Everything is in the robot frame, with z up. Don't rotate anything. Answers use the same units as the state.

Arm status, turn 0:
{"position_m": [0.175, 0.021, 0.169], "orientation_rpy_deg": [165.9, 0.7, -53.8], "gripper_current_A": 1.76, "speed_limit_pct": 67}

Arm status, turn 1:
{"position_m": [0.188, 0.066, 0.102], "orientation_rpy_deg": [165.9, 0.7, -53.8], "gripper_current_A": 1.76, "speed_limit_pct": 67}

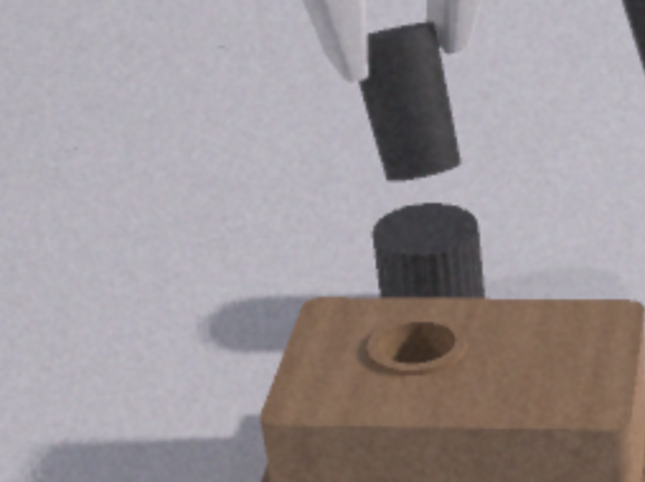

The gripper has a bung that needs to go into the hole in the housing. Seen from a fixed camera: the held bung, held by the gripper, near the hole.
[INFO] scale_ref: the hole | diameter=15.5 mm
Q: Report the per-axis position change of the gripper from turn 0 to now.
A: [0.013, 0.045, -0.067]
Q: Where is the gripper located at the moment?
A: [0.188, 0.066, 0.102]
